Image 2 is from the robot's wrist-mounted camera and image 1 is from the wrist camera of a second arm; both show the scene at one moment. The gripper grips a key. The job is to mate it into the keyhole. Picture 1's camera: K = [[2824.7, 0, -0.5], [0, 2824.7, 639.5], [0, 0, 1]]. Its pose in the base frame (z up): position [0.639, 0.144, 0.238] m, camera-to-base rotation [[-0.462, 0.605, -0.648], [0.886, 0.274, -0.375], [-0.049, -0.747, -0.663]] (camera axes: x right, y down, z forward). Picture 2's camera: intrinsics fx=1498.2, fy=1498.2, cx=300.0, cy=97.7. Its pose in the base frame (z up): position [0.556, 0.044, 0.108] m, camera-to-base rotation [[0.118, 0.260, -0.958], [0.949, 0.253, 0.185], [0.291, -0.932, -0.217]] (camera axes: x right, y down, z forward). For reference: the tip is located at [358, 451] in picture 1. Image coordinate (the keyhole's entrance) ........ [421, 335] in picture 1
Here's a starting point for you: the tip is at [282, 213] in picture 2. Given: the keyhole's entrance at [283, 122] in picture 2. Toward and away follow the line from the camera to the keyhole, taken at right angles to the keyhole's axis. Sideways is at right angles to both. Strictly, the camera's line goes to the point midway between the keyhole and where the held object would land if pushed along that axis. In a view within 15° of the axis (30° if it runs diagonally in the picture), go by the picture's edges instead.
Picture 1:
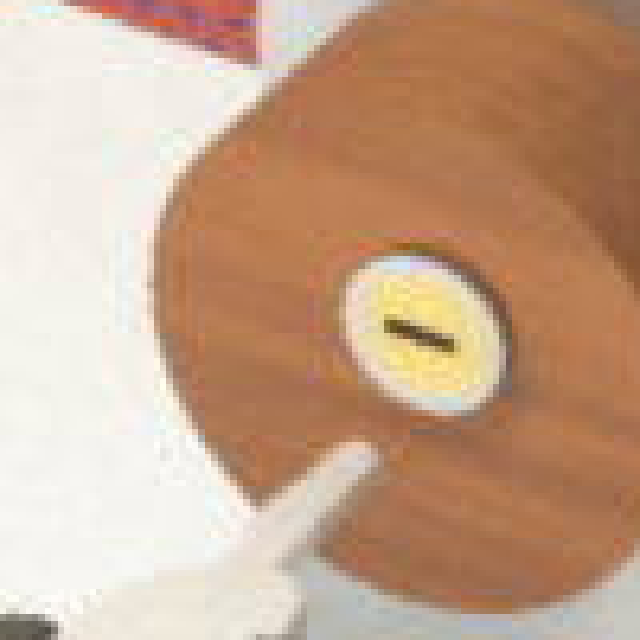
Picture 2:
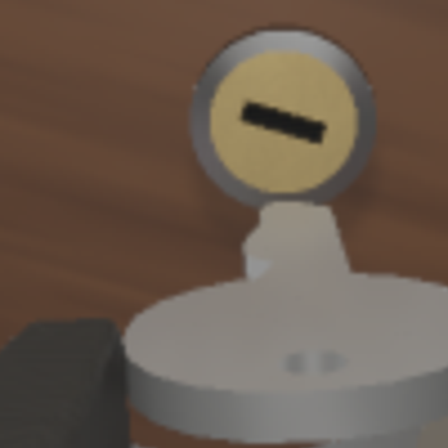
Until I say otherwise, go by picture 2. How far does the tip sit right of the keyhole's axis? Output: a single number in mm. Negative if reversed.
0.1
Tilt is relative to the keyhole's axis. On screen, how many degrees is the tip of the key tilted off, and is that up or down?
4°, down
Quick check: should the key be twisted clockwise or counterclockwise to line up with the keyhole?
clockwise
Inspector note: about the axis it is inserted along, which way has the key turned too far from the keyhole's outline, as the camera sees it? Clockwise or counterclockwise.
counterclockwise
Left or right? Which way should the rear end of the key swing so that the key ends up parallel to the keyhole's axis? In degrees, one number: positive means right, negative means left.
-3
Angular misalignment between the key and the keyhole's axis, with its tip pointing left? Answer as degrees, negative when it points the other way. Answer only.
3
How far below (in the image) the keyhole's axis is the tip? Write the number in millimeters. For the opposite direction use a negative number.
4.2
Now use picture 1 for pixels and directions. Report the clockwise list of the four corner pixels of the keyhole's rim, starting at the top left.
[386, 314], [459, 338], [457, 357], [385, 332]
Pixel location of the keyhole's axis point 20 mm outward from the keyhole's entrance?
[319, 442]
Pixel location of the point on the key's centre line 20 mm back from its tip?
[257, 556]
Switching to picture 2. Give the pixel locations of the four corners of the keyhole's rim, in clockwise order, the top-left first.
[245, 99], [327, 123], [320, 145], [238, 121]
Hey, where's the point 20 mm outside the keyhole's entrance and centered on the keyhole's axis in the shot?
[280, 182]
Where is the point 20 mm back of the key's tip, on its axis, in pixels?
[294, 280]
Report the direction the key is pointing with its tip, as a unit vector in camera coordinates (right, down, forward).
[-0.06, -0.16, 0.98]
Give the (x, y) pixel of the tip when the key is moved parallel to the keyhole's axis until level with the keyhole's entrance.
[284, 165]
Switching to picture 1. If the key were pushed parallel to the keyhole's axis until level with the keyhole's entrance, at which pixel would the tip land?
[431, 372]
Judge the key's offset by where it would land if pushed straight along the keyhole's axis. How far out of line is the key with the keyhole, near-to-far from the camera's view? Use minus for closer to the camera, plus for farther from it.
+2.7 mm
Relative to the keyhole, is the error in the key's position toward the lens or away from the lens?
Away from the lens
